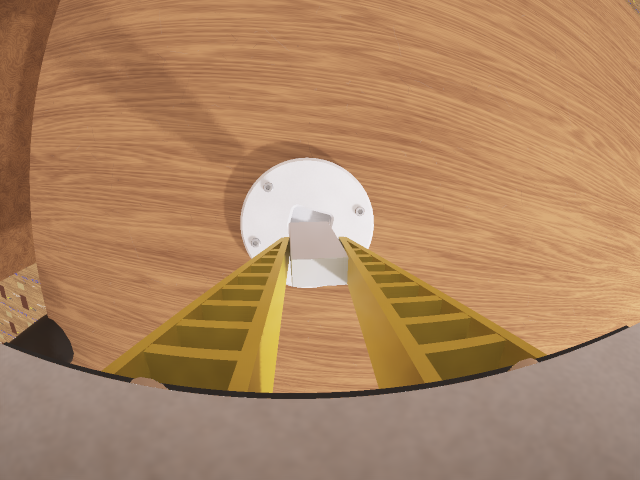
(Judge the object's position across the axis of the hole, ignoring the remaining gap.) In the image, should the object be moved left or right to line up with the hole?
Right

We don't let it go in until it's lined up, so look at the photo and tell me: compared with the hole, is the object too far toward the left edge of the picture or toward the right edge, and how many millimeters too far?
Toward the left edge, 1 mm

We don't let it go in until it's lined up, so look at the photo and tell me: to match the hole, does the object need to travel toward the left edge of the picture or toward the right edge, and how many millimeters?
Toward the right edge, 1 mm

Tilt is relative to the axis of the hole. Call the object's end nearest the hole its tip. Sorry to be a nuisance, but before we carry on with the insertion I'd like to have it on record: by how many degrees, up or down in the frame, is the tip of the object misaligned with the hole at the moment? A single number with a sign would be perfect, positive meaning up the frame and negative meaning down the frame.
+2°

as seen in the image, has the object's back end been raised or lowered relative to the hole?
it's been lowered.

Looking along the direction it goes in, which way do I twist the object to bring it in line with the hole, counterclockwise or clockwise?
Twist it 15° clockwise.

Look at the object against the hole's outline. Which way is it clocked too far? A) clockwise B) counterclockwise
B

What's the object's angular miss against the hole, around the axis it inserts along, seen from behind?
15 degrees counterclockwise

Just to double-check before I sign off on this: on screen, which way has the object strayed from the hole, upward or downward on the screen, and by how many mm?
Upward, 1 mm

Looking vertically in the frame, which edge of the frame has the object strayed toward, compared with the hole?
The top edge

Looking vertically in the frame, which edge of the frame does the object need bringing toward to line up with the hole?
The bottom edge

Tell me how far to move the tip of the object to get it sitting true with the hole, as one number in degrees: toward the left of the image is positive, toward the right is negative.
-5°

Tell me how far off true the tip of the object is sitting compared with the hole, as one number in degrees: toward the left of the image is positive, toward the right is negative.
5°

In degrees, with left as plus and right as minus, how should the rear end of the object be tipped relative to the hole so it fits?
+5°
